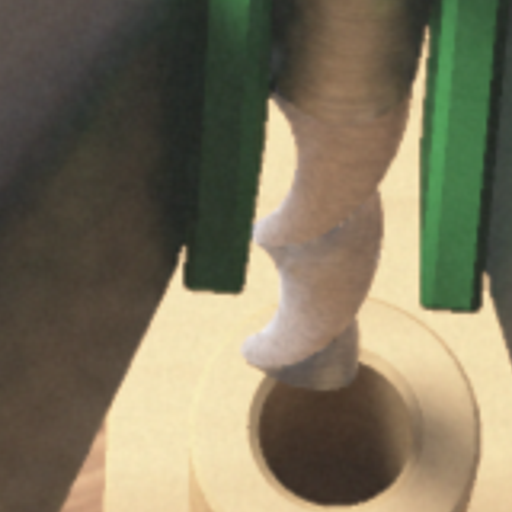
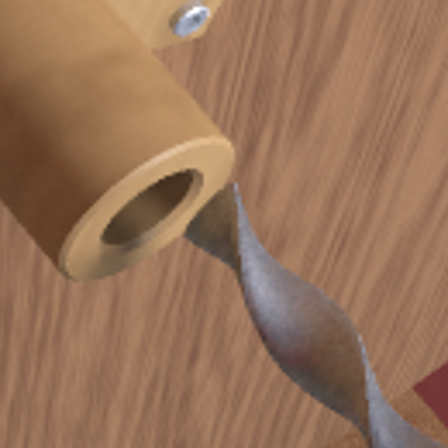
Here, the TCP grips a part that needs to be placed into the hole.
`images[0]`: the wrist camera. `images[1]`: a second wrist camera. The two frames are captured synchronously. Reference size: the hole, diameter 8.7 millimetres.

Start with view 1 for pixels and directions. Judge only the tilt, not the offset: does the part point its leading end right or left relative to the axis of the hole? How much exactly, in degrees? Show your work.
Leading end at (298, 360)
30 mm back along its center line: (332, 132)
If it were straight, that would be at (321, 113)
The difference has a component of 12.4 px right
At about 21.81 px/mm, that's 12.4 / 21.81 = 0.6 mm
Its back end leans asin(0.6 / 30) = 1° that way, so its leading end points left
Answer: left, 1°
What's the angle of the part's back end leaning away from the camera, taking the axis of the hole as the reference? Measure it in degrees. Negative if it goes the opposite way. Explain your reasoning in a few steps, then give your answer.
Leading end at (298, 360)
30 mm back along its center line: (332, 132)
If it were straight, that would be at (321, 113)
The difference has a component of 16.9 px toward the camera
At about 19.61 px/mm, that's 16.9 / 19.61 = 0.9 mm
Its back end leans asin(0.9 / 30) = 2° that way, so its leading end points away from the camera
Answer: -2
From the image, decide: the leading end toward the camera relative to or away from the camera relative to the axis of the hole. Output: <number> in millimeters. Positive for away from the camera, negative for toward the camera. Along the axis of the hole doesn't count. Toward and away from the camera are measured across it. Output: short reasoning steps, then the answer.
View 1: leading end at (298, 360), hole at (335, 427)
View 2: leading end at (209, 209), hole at (152, 212)
Let g be the gap along the axis, d the offset away from view 1's camera, and s the offset to the right in view 1
s ≈ -2.5 mm
In view 1 it looks 3.3 mm out along the axis: 0.35 g + 0.94 d + 0.02 s = 3.3
In view 2 it looks 2.6 mm out along the axis: 0.93 g + 0.27 d + 0.24 s = 2.6
Solving: g = 2.7 mm, d = 2.6 mm
Answer: +2.6
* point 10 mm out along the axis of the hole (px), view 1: (344, 359)
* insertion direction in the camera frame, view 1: [-0.03, 0.57, 0.82]
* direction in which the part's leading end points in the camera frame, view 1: [-0.04, 0.55, 0.84]
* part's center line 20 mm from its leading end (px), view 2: (360, 399)
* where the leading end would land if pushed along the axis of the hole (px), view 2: (188, 185)
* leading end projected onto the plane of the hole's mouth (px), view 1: (297, 378)
